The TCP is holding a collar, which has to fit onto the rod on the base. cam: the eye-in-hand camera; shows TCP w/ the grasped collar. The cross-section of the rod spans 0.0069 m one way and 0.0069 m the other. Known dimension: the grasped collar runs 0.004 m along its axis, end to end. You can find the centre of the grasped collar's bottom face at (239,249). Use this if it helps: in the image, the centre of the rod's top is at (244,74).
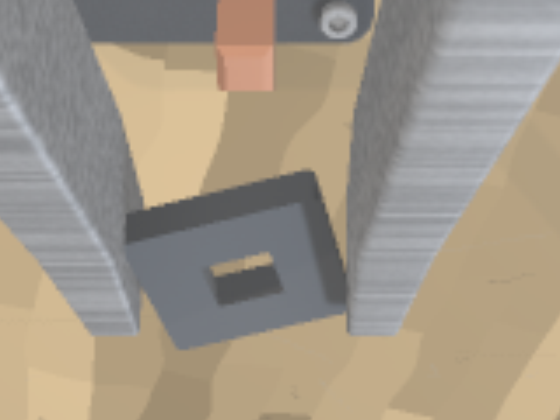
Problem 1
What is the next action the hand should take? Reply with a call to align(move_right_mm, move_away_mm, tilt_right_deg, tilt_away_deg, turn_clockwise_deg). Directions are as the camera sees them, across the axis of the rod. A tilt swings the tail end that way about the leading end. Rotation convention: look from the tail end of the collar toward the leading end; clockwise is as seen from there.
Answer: align(-0.1, -1.6, -8, -7, 12)

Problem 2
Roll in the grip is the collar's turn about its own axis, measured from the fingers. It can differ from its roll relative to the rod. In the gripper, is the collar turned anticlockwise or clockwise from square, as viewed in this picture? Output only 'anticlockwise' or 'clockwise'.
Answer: anticlockwise

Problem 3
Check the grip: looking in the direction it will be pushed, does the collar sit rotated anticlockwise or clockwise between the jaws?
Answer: It sits rotated anticlockwise between the jaws.

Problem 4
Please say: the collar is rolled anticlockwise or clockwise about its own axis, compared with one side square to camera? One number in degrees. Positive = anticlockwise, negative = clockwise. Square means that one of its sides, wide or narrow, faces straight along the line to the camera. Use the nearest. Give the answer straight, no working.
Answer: 10
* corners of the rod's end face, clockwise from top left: (224,58), (264,58), (264,90), (226,90)
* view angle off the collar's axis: 52°
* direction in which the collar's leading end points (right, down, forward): [-0.13, -0.87, 0.48]
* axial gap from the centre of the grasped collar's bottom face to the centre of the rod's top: 27.9 mm
